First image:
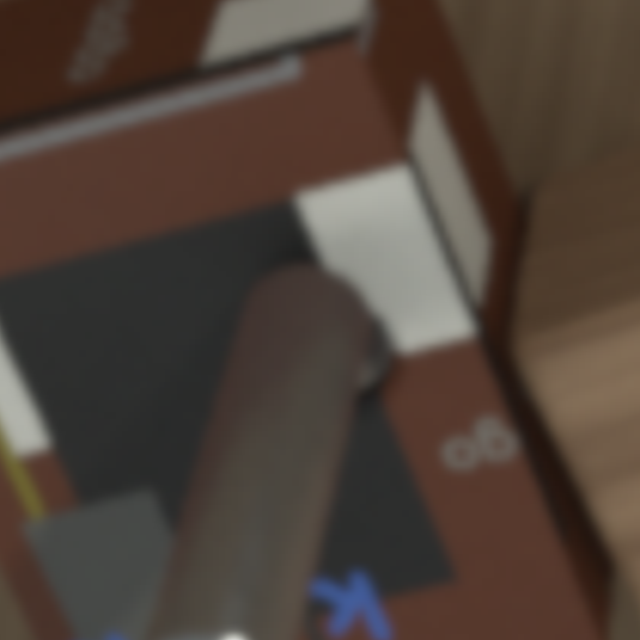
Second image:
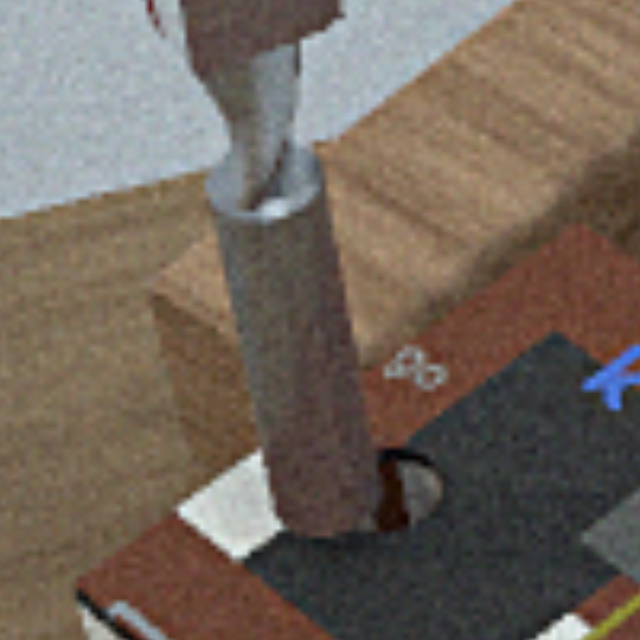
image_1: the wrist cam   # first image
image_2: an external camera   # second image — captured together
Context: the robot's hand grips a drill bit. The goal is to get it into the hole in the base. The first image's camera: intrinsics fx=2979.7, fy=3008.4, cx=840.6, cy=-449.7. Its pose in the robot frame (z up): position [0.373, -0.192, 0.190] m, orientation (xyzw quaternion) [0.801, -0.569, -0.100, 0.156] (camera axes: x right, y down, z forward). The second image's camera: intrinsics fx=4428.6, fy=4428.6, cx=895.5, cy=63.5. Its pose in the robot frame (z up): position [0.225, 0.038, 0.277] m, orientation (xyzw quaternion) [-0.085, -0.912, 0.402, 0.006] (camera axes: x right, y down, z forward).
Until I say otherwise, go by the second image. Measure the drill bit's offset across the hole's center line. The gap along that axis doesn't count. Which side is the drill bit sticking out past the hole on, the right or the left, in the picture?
left
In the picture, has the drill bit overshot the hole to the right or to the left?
It has overshot to the left.
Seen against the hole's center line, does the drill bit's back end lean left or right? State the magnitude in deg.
right, 1°
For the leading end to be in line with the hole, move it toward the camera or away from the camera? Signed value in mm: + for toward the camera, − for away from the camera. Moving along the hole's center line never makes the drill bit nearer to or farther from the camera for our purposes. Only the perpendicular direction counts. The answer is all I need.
-2.0
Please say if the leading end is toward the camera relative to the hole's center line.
yes
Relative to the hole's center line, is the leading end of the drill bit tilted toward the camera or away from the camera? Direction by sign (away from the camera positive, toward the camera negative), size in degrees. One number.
1
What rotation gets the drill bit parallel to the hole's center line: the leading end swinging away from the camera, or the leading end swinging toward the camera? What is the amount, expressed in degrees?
toward, 1°
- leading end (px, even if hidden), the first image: (311, 311)
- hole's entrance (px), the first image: (328, 361)
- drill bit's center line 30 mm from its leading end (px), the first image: (226, 622)
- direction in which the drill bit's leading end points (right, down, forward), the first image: [0.00, -0.37, 0.93]
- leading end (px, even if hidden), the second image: (328, 502)
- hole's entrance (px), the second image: (385, 483)
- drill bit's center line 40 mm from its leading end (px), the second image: (256, 139)
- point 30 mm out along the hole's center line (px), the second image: (331, 214)
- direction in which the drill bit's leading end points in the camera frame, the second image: [0.04, 0.73, 0.69]
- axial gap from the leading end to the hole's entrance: 1.3 mm
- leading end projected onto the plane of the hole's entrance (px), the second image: (330, 513)
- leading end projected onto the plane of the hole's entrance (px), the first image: (313, 299)
